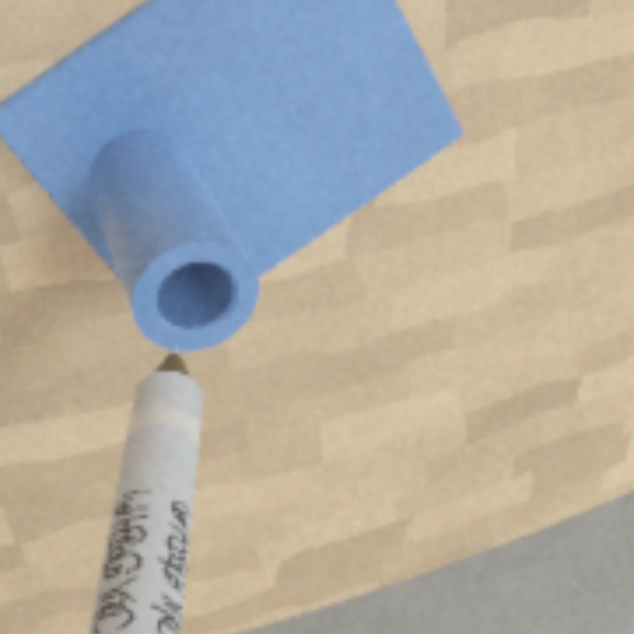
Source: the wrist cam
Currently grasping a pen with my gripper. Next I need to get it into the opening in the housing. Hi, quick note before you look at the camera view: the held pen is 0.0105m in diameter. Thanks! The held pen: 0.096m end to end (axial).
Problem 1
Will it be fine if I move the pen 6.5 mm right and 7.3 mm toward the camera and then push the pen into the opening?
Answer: Not yet. Swing the pen's rear end 16° right and 8° away from the camera, pivoting on its leading end. Then make that move, and guide it straight in.
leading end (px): (175, 350)
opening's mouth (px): (196, 298)
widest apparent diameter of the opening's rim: 79 px
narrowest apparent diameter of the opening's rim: 64 px
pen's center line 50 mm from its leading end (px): (143, 574)
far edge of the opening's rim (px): (208, 327)
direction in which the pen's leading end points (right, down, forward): [0.03, -0.38, 0.92]
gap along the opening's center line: 1.2 mm
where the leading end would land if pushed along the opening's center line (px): (174, 346)
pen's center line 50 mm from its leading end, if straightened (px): (268, 574)
